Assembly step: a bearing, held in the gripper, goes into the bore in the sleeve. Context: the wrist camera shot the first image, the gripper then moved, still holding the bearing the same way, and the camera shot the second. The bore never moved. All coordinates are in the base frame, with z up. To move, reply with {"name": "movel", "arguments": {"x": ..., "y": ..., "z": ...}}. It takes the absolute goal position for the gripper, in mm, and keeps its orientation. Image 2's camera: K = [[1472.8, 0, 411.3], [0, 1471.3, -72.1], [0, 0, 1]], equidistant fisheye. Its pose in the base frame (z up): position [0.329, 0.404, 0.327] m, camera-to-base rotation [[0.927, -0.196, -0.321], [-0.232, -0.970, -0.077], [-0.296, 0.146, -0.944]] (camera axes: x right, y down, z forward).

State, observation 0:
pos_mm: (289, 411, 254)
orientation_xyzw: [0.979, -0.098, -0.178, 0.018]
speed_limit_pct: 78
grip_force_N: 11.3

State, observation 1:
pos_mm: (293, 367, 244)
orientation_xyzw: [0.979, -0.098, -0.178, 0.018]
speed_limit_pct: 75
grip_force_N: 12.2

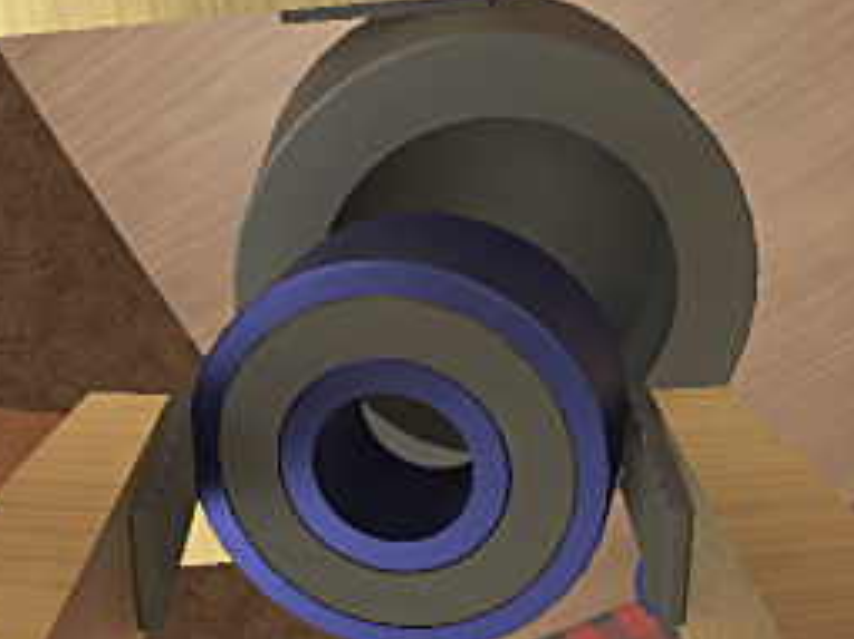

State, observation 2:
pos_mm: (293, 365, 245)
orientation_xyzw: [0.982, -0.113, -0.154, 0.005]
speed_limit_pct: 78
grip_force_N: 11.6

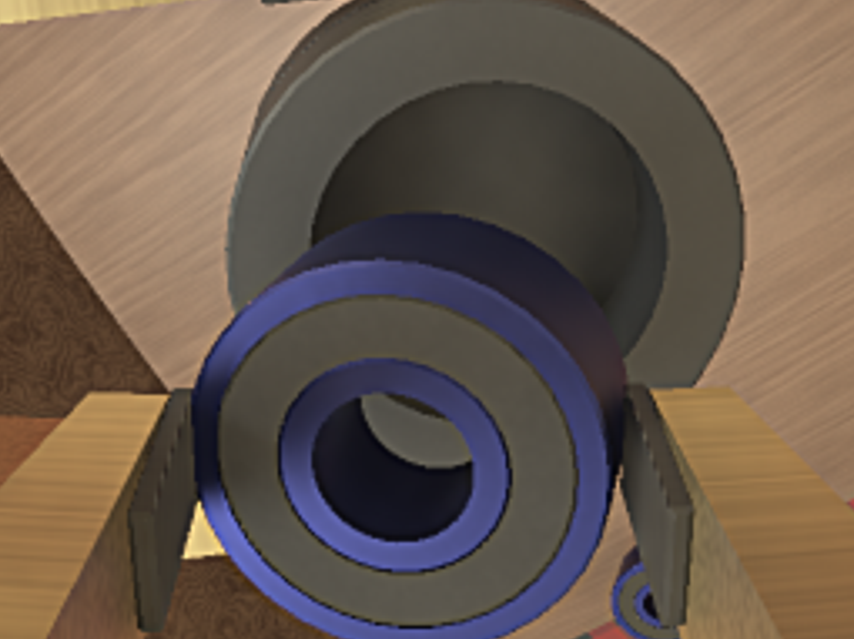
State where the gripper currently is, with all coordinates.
(293, 365, 245)

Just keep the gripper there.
{"name": "movel", "arguments": {"x": 293, "y": 365, "z": 245}}

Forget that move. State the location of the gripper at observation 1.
(293, 367, 244)
